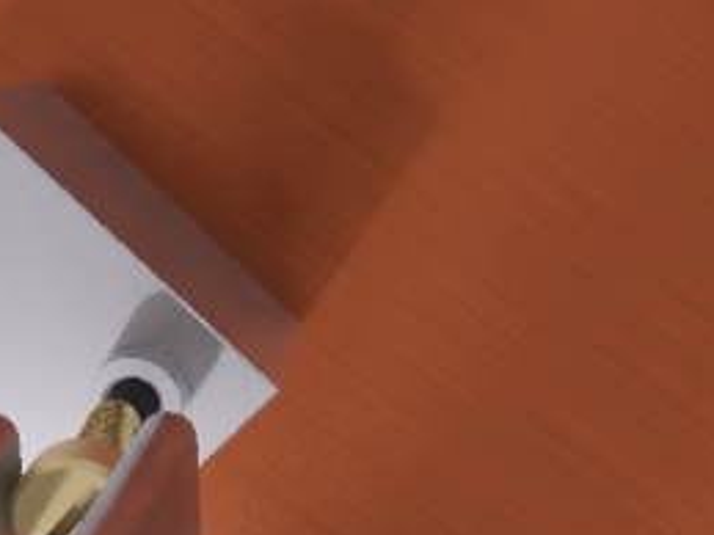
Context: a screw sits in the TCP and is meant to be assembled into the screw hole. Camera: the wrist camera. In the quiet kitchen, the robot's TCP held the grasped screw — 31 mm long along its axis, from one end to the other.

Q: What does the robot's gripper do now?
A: Tilt the screw's tail end 5° left, pivoting on its tip. Shift the screw 0.10 cm down in the image. Then slide it straight in.
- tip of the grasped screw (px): [114, 423]
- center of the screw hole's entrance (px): [132, 405]
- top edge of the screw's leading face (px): [112, 399]
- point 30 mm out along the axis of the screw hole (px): [75, 486]
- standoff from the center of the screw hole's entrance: 1.03 cm
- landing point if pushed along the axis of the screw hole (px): [131, 399]
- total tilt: 5°
